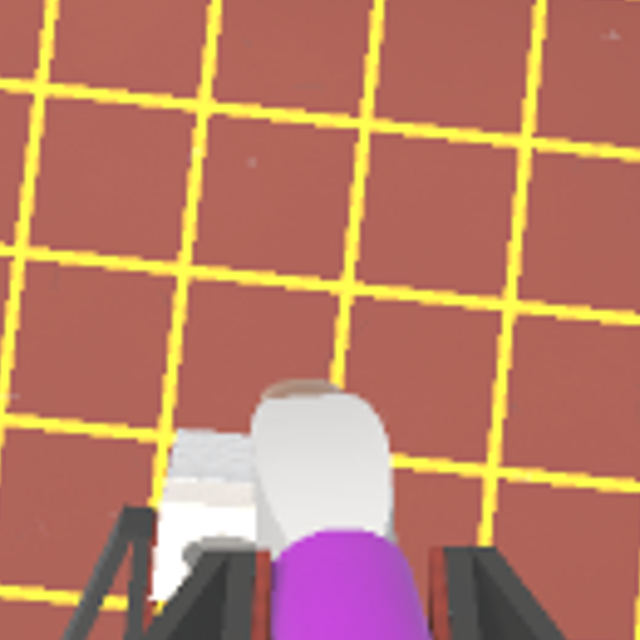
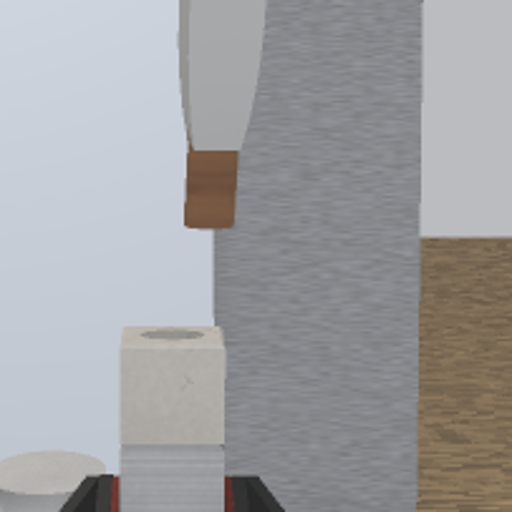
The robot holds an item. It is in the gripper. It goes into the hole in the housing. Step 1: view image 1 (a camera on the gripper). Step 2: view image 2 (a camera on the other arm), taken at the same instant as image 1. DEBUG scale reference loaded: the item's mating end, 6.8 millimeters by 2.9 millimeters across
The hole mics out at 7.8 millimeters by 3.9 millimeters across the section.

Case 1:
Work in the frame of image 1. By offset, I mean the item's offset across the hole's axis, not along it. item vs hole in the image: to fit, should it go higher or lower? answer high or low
low
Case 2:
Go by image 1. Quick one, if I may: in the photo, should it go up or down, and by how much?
Down, 15.4 mm
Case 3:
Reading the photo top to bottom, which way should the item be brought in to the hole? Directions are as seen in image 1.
Toward the bottom
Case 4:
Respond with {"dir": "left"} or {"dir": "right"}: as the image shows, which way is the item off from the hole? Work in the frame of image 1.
{"dir": "right"}
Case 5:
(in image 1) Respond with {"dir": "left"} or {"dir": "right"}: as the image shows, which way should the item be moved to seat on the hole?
{"dir": "left"}
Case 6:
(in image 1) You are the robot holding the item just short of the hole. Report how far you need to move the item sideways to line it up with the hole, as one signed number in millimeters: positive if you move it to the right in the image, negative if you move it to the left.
-6.3 mm
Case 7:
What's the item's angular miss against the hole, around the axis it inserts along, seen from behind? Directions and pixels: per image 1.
8.8 degrees counterclockwise
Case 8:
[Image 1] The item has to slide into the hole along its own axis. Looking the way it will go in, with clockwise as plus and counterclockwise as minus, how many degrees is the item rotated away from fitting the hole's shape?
-8.8°
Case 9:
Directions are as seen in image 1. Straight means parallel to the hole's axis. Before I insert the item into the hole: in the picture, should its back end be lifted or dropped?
Lifted
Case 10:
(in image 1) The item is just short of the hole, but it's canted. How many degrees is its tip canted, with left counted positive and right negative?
+2.0°
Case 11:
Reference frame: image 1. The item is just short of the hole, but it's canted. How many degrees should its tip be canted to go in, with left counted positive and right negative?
-2.0°
